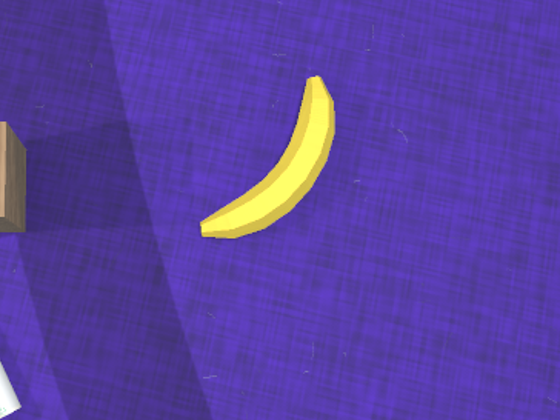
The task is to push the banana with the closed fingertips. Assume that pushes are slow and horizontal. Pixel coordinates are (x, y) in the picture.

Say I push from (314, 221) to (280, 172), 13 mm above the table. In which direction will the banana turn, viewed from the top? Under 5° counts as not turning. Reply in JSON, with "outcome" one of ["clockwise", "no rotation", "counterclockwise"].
{"outcome": "clockwise"}
